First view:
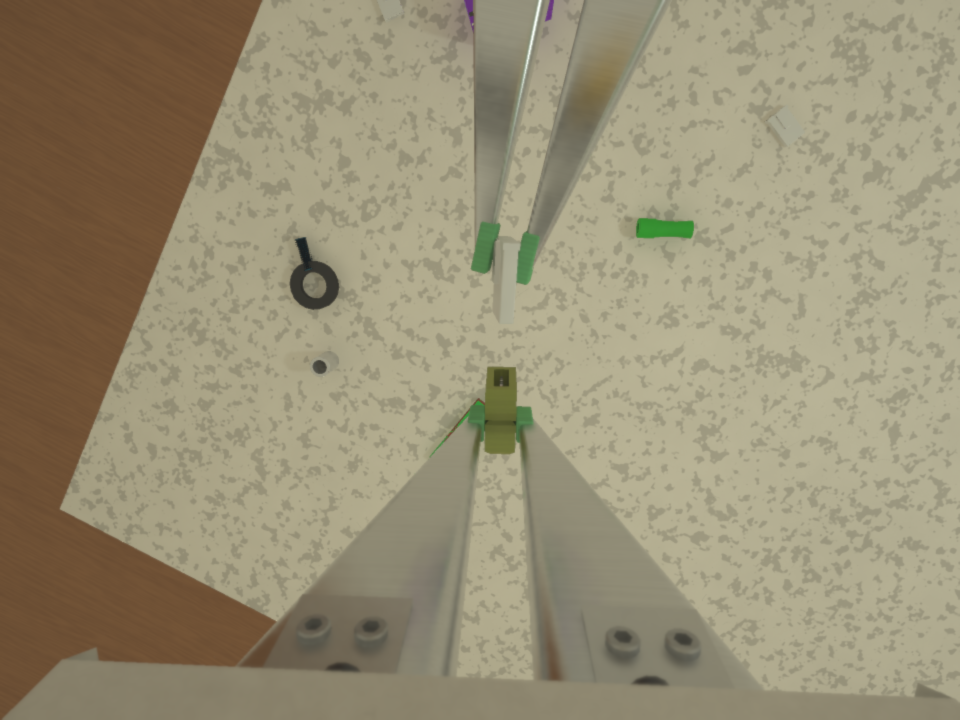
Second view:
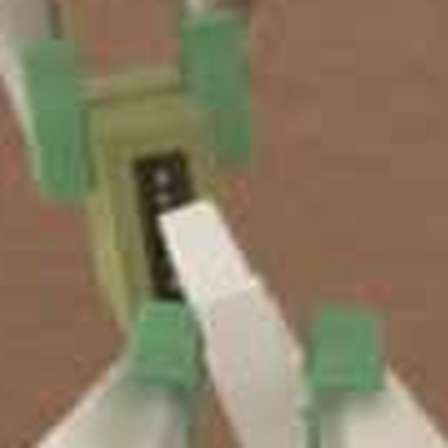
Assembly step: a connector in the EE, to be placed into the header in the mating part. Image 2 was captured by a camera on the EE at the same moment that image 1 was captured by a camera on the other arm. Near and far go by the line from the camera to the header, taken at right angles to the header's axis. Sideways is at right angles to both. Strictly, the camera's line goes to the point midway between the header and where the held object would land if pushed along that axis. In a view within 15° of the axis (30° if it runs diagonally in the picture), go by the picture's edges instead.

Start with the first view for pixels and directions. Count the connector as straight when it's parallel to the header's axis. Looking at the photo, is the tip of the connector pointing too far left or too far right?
It's pointing too far left.
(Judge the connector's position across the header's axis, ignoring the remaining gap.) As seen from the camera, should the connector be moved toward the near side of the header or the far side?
far
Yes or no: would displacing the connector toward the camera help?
No
